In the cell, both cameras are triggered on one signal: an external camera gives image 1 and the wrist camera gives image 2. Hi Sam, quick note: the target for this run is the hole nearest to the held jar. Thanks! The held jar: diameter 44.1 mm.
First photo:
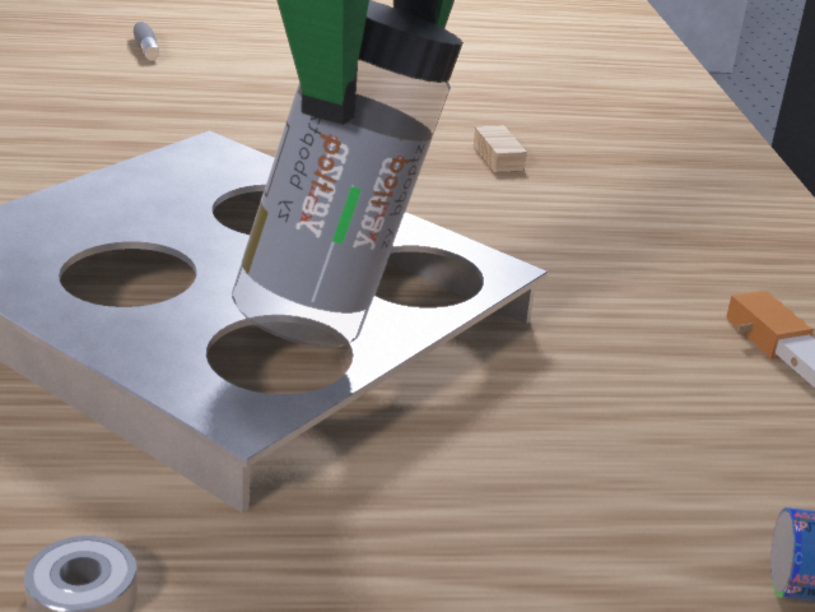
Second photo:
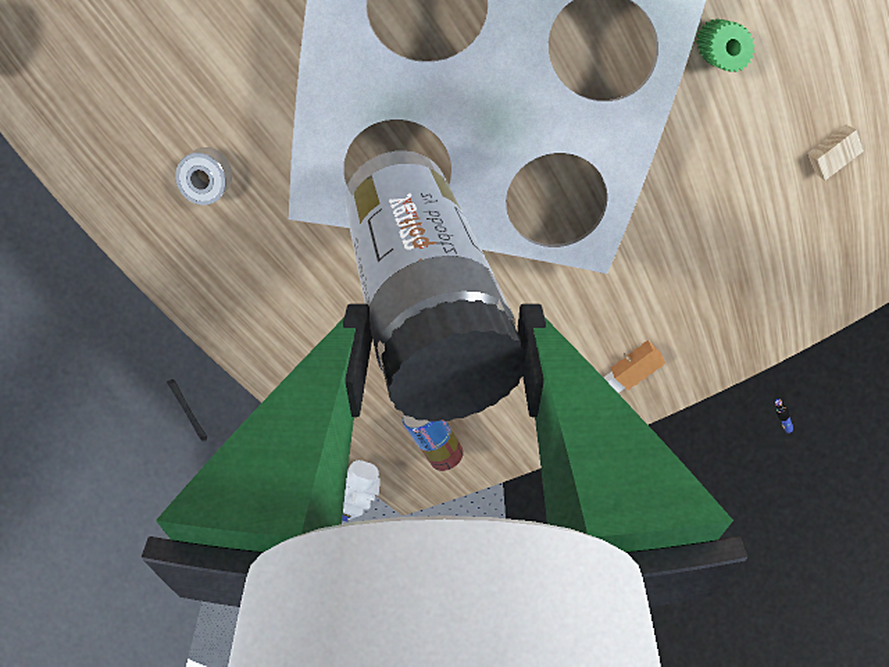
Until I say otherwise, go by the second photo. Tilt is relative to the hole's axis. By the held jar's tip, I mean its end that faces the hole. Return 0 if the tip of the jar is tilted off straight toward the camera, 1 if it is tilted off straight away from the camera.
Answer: 0
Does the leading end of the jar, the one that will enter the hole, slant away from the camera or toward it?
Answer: toward
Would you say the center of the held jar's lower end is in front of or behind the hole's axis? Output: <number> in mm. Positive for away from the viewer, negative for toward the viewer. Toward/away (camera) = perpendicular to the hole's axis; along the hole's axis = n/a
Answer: 4.7
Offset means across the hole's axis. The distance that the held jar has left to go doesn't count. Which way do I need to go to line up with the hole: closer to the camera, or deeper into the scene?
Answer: Closer to the camera.
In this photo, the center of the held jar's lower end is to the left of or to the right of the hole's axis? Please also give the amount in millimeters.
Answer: right, 1.7 mm
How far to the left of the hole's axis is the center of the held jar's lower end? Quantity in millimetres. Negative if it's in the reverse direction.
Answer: -1.7
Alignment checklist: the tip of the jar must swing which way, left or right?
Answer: right
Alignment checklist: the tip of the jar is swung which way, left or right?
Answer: left
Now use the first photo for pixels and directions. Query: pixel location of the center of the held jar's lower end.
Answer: [294, 317]
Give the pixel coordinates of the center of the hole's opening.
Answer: [280, 352]
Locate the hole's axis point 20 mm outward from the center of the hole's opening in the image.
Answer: [281, 300]
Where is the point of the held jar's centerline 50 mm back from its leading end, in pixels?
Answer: [343, 177]
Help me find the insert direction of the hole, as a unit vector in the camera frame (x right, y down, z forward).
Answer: [-0.07, 0.86, 0.50]
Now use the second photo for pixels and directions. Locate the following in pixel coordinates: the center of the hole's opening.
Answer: [397, 171]
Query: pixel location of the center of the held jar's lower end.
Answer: [395, 194]
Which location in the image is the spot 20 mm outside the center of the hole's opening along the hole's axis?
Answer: [392, 187]
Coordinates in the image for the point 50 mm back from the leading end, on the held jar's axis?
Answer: [420, 266]
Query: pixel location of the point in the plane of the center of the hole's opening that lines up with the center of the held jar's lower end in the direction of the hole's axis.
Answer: [398, 181]
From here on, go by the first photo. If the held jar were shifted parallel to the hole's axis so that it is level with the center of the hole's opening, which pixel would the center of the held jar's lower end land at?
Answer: [293, 356]
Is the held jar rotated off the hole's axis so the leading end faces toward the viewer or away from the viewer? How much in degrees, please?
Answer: toward, 7.9°
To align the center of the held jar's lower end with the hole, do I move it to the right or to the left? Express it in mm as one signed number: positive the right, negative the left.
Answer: -4.5
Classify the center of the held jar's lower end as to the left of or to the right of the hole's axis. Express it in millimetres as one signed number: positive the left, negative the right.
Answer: -4.5
